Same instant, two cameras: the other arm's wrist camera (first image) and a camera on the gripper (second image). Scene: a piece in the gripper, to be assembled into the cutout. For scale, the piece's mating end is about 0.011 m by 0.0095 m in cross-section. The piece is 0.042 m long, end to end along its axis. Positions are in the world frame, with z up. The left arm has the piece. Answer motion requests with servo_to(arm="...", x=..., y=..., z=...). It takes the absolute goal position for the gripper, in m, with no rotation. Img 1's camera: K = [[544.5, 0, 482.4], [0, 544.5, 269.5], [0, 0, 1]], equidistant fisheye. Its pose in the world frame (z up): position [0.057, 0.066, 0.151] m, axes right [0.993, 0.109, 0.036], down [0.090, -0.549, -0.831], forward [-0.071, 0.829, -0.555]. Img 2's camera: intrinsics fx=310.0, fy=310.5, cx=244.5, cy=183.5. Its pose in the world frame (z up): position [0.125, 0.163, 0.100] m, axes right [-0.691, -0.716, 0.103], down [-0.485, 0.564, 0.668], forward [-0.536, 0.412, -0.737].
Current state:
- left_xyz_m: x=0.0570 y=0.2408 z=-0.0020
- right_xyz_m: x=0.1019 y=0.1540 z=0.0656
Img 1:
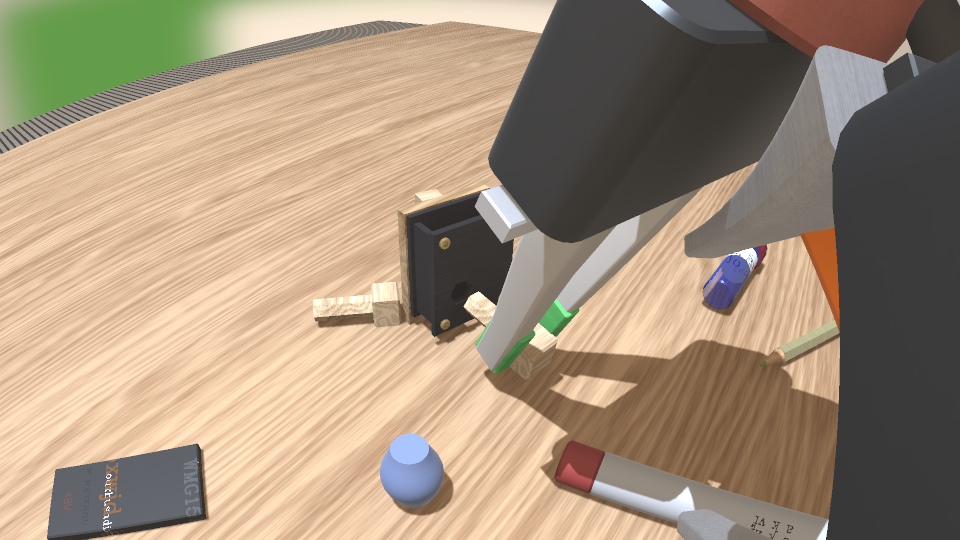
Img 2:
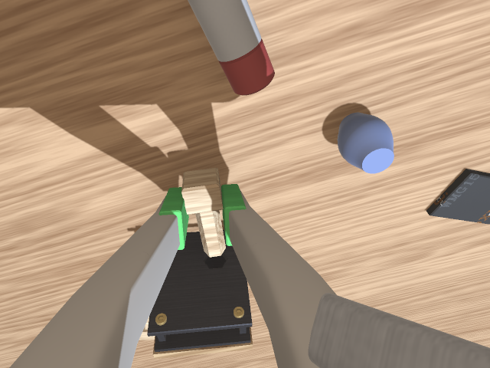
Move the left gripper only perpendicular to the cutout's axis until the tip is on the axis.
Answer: servo_to(arm="left", x=0.0571, y=0.2409, z=-0.0021)
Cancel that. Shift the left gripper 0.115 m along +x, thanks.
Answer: servo_to(arm="left", x=0.1720, y=0.2408, z=-0.0020)
